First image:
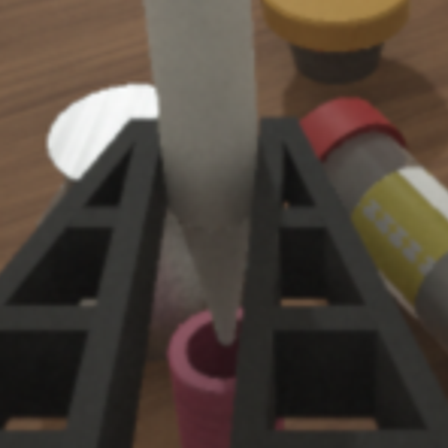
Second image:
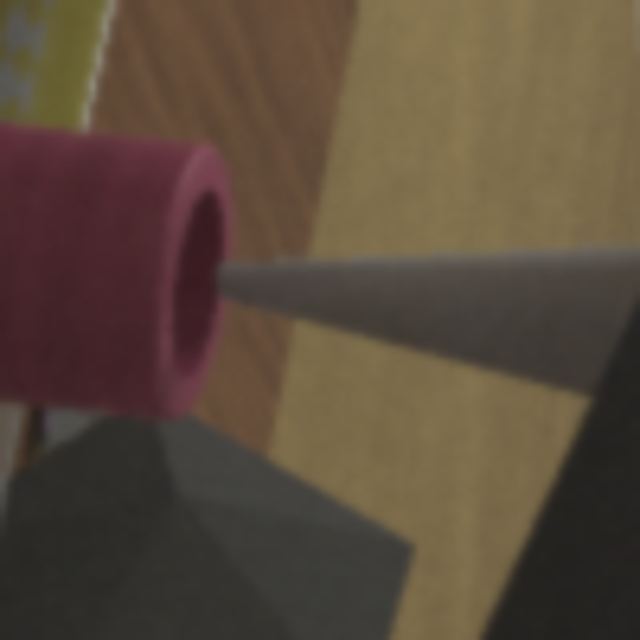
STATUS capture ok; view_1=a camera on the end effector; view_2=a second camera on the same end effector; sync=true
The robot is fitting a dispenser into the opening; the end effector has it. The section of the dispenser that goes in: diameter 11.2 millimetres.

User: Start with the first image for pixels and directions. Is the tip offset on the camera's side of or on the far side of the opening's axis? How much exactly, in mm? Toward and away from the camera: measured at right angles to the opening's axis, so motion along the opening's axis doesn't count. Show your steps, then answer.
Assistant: The first image: tip at (226, 338), opening at (224, 347)
The second image: tip at (220, 280), opening at (198, 283)
Let g be the gap along the axis, d the offset away from the first image's camera, and s the offset to the right in the first image
s ≈ 0.4 mm
In the first image it looks 1.3 mm out along the axis: 0.65 g + 0.76 d = 1.3
In the second image it looks 1.3 mm out along the axis: 0.97 g + 0.15 d + 0.18 s = 1.3
Solving: g = 1.2 mm, d = 0.7 mm
Answer: far side, 0.7 mm
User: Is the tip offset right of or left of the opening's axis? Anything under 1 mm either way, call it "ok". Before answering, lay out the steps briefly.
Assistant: Tip at (226, 338), opening at (224, 347)
Gap along the axis ≈ 1.1 mm
Pushed straight in, it lands at (226, 343)
Its miss has a component of 2.6 px right
Scale that way ≈ 6.53 px/mm
Offset = 2.6 / 6.53 = 0.4 mm
Answer: ok
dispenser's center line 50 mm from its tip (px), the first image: (204, 78)
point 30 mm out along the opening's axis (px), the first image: (211, 205)
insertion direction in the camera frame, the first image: [0.00, 0.79, 0.62]
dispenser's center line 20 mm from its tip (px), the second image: (540, 315)
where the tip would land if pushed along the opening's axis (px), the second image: (202, 278)
